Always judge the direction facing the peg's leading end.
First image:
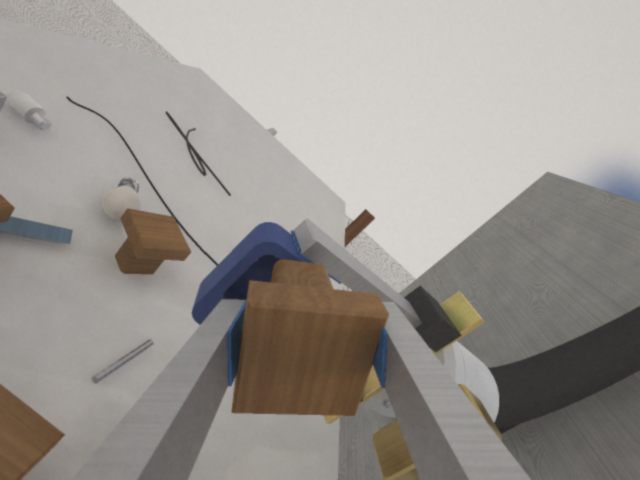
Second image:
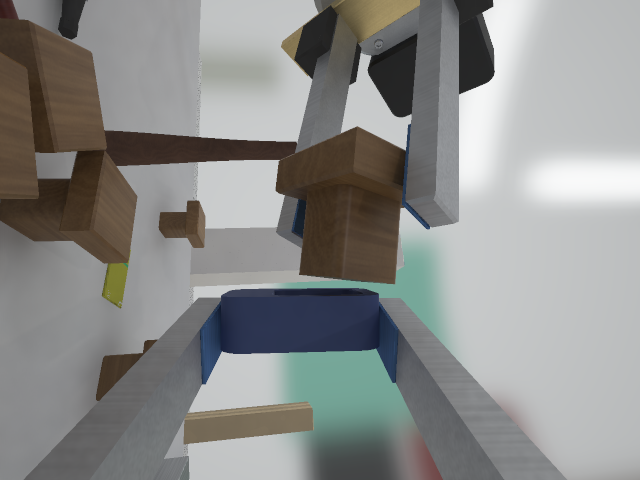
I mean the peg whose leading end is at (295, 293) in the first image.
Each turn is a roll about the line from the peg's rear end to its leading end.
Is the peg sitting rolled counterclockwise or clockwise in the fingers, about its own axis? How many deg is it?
Counterclockwise, 10 deg

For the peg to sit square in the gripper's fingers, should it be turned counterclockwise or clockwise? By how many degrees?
Clockwise, 10 deg
